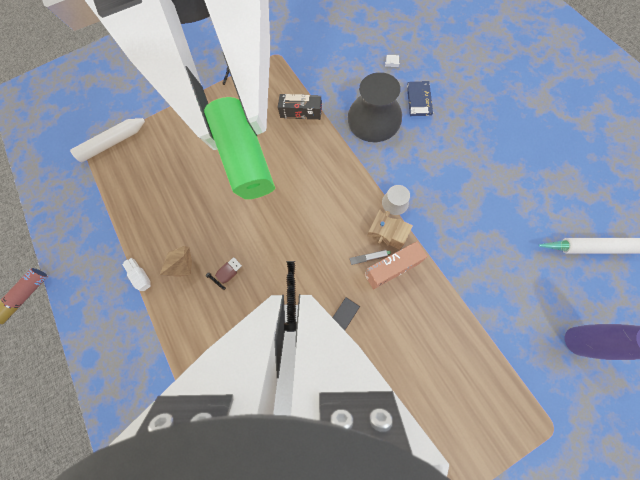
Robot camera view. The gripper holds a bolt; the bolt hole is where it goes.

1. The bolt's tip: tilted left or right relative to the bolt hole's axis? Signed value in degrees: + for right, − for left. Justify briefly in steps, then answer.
Tip at (290, 261)
20 mm back along its center line: (291, 311)
If it were straight, that would be at (307, 308)
The difference has a component of 16.4 px left
At about 2.53 px/mm, that's 16.4 / 2.53 = 6.5 mm
Its back end leans asin(6.5 / 20) = 19° that way, so its tip points right
So: 19
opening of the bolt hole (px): (253, 186)
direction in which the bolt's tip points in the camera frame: [-0.01, -1.00, 0.04]
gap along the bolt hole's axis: 32.8 mm
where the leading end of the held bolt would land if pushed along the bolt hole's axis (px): (263, 184)
